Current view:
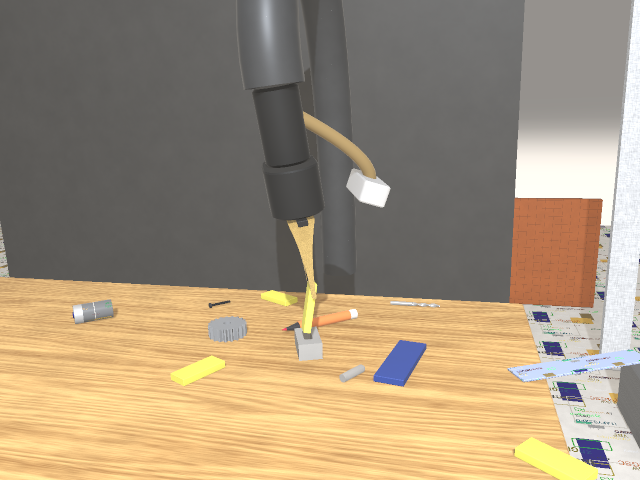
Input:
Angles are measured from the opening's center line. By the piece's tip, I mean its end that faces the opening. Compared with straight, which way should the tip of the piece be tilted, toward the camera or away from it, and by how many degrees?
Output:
Away from the camera, 8°
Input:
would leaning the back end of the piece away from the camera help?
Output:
no
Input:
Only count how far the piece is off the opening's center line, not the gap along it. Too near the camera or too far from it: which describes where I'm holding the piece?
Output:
Too near the camera.
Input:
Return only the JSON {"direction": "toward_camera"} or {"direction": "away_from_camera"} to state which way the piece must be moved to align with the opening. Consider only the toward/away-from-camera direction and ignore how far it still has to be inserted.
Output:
{"direction": "away_from_camera"}
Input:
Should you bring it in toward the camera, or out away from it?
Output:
Out away from it
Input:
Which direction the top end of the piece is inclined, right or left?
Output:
It is inclined to the right.
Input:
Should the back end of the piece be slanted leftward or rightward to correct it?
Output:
It should be slanted leftward.
